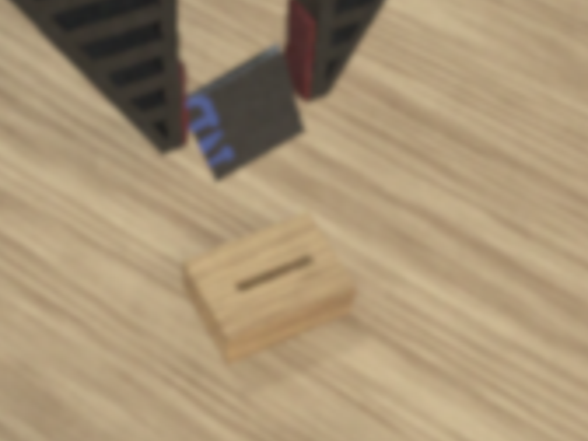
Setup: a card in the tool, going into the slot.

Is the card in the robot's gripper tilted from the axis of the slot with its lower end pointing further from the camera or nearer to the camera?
Further
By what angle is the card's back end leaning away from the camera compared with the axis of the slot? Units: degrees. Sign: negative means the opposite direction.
-10
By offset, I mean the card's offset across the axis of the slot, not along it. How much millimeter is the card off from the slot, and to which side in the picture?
7 mm to the left
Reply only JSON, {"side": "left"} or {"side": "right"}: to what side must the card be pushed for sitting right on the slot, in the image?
{"side": "right"}
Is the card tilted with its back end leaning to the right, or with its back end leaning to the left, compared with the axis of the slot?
Left
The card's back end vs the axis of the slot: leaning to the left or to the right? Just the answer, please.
Left
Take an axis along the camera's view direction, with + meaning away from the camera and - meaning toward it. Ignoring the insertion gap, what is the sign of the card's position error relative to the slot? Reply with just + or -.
-
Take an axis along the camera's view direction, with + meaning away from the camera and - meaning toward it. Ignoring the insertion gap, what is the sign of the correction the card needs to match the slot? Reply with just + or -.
+
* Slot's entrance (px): [274, 272]
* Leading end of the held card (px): [259, 154]
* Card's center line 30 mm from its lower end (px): [230, 80]
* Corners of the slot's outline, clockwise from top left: [234, 282], [308, 253], [313, 261], [240, 291]
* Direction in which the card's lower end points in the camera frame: [0.21, 0.38, 0.90]
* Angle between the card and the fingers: 18°
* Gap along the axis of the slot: 76 mm
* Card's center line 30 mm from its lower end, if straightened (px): [267, 61]
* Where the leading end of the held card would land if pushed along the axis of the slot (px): [244, 321]
